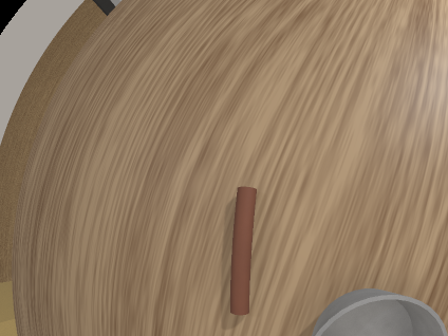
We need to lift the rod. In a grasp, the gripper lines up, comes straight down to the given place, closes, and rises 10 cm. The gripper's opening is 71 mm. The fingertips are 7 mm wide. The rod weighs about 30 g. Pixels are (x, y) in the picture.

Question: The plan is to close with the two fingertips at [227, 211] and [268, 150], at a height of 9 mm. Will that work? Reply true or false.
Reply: false
